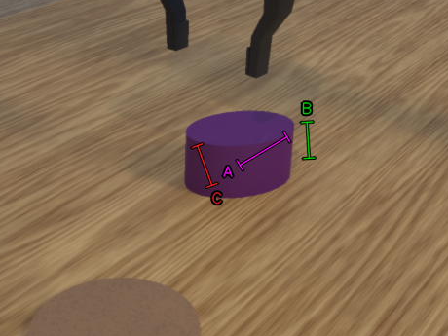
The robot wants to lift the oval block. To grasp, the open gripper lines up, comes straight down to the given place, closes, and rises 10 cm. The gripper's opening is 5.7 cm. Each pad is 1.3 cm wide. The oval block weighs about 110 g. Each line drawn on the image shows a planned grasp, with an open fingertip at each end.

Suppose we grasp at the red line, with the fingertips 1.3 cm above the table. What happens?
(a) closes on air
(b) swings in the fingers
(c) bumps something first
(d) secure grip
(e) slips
d
